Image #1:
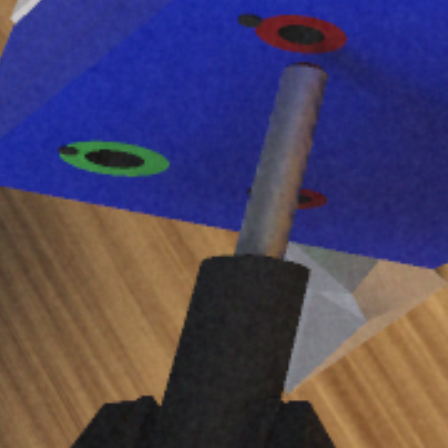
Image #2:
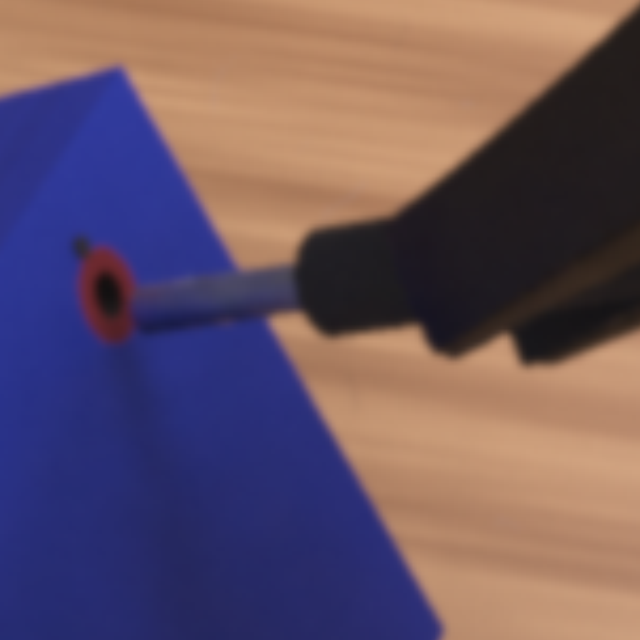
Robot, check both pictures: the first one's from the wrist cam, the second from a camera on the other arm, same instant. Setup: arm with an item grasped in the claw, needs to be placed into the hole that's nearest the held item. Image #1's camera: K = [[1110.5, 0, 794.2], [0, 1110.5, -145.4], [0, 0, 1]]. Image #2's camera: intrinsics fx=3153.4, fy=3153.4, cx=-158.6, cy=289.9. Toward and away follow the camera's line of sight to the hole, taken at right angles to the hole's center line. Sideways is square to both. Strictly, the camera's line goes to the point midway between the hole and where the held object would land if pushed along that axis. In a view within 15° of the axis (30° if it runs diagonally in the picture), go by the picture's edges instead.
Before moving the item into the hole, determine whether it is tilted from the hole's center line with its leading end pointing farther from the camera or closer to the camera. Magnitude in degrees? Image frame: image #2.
3° farther

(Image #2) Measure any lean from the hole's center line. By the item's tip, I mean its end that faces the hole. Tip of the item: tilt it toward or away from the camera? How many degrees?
Toward, 3°

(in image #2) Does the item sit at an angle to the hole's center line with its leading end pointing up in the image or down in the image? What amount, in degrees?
2° up

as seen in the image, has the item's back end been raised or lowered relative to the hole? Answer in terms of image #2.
it's been lowered.

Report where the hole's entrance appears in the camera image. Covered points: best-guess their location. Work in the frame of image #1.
(301, 34)

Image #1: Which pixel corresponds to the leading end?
(307, 67)

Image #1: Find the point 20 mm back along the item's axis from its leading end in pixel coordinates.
(250, 292)

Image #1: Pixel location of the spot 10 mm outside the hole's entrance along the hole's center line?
(277, 136)

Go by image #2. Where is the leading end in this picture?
(139, 311)

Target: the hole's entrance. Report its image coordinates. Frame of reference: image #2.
(108, 295)

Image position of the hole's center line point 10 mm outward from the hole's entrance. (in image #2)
(211, 274)

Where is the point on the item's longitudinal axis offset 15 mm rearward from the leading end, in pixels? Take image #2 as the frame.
(294, 287)

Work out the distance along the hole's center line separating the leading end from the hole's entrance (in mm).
3

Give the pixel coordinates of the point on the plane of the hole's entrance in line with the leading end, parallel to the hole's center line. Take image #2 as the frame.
(113, 316)

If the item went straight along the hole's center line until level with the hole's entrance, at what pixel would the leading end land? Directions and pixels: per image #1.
(312, 42)
